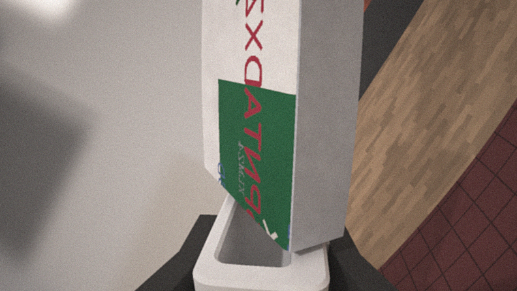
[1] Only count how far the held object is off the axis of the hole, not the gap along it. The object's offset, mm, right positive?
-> -3.0 mm
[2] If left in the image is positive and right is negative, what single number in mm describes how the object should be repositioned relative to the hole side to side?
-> -3.0 mm
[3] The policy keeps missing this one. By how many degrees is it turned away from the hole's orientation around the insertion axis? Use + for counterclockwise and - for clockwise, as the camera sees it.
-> 32°
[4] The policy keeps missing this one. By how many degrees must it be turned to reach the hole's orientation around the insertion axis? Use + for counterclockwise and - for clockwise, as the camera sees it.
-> -32°
